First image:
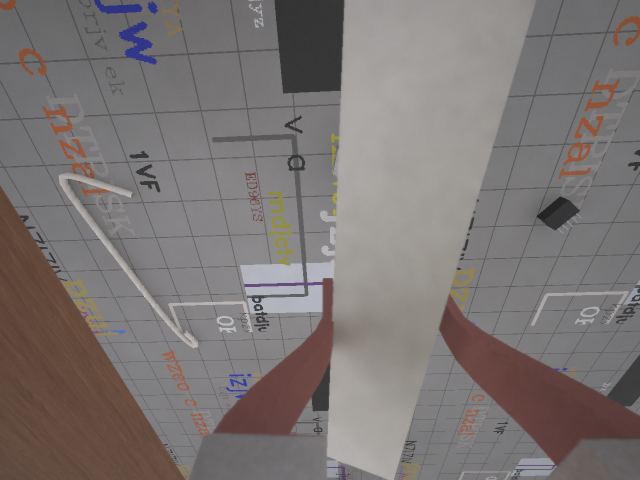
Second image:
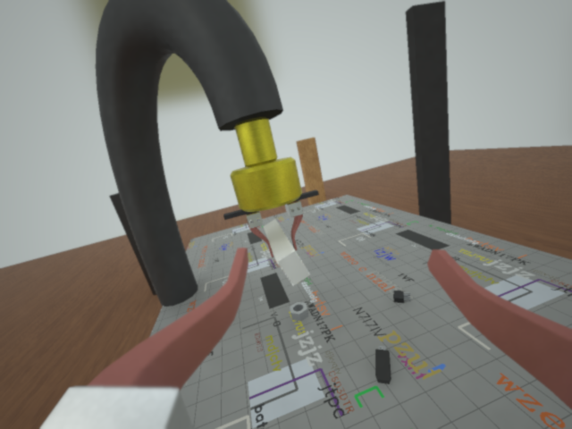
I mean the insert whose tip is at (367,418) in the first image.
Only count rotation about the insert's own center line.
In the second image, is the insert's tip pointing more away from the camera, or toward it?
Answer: toward
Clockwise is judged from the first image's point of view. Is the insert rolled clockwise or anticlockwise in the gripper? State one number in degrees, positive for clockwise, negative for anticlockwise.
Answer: 18
